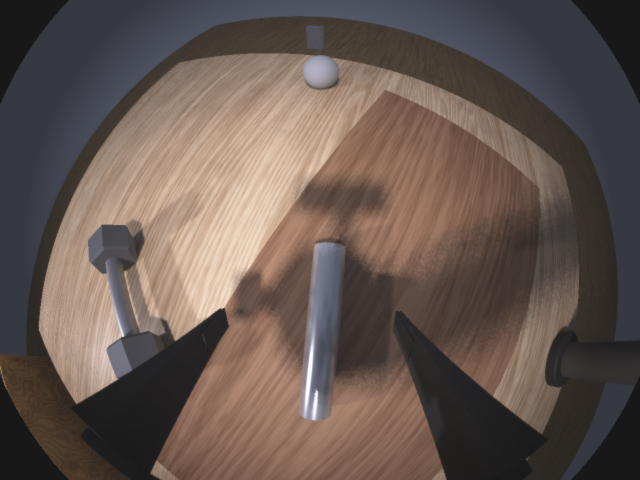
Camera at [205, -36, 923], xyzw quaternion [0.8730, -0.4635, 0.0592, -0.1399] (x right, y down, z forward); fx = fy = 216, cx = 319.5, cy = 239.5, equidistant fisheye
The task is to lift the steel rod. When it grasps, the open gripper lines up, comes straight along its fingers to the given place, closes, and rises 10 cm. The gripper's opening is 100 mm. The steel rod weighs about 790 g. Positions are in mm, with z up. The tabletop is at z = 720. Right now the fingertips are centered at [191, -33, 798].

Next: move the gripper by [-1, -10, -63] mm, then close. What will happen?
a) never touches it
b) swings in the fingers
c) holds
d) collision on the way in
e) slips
c
